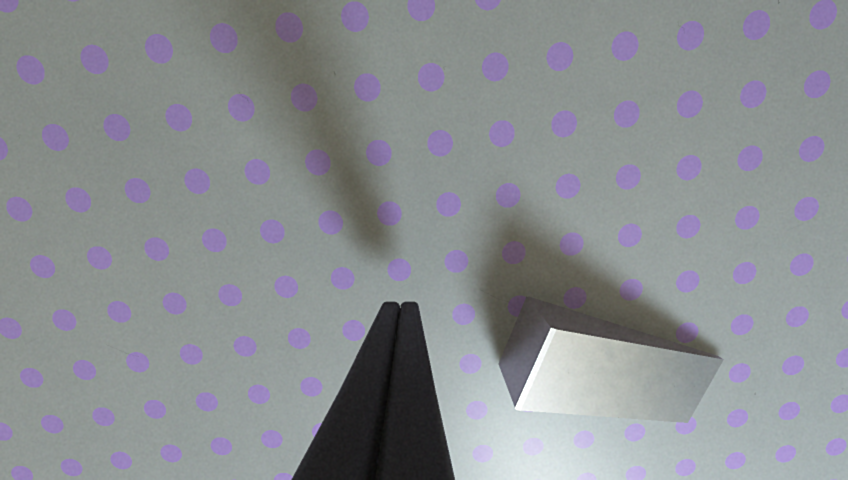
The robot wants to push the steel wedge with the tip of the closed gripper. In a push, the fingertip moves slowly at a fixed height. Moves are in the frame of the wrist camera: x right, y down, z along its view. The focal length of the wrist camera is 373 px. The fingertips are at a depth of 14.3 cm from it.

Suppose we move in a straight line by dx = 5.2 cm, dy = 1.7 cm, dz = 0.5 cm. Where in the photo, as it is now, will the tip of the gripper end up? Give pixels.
(531, 354)

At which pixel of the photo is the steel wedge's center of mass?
(593, 364)

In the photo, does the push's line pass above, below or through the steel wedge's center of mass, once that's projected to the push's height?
Through it

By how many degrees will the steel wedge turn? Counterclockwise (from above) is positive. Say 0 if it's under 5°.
0

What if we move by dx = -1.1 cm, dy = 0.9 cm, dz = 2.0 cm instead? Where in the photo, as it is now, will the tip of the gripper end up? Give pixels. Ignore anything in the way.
(378, 326)

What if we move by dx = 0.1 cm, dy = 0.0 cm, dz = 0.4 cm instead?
(402, 312)
